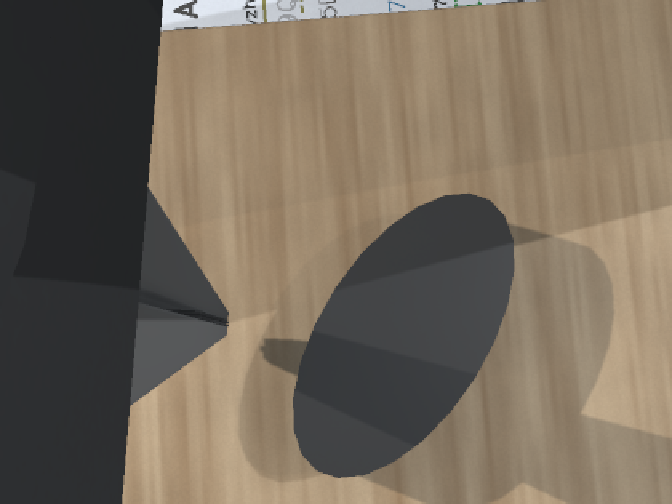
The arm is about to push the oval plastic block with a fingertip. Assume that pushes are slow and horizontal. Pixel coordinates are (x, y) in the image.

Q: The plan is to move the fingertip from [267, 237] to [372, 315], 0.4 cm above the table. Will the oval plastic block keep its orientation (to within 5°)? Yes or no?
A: Yes
